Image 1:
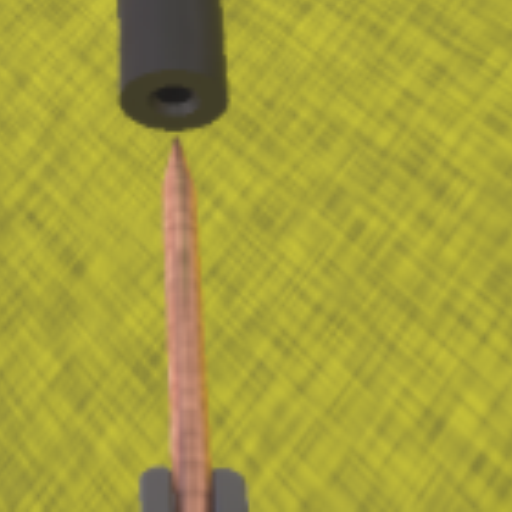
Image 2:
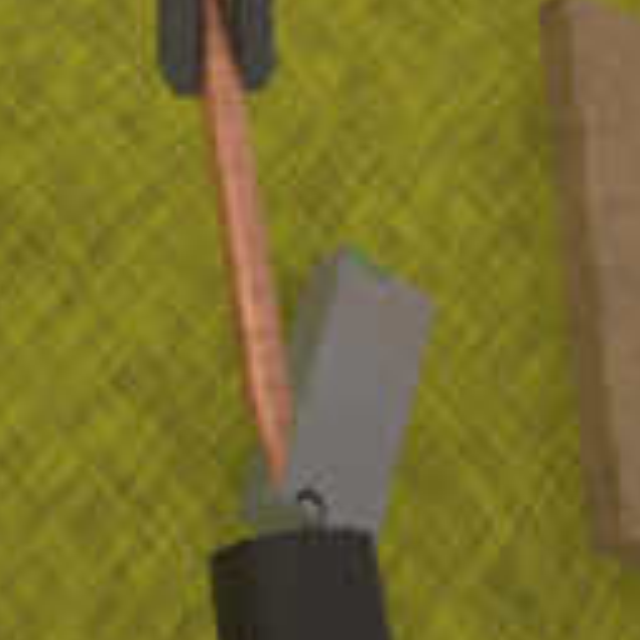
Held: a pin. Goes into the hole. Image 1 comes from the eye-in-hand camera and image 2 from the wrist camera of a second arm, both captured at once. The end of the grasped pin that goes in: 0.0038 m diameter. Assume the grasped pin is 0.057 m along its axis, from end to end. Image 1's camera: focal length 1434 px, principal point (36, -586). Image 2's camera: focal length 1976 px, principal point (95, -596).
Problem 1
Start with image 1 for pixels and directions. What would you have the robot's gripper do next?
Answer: It's lined up and straight, so slide it straight in.
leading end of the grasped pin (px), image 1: (176, 138)
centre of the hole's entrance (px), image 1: (174, 101)
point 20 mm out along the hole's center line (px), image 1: (182, 286)
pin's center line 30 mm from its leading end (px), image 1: (190, 447)
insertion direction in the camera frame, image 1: [0.04, -0.56, 0.83]
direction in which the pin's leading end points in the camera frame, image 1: [0.04, -0.56, 0.83]
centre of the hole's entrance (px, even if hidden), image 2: (291, 550)
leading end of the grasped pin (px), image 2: (280, 485)
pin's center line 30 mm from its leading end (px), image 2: (223, 107)
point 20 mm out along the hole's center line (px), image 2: (250, 277)
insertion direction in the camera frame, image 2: [0.10, 0.73, -0.67]
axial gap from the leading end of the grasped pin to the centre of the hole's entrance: 4.4 mm
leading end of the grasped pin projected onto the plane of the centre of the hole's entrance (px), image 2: (289, 550)
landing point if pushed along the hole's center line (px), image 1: (175, 101)
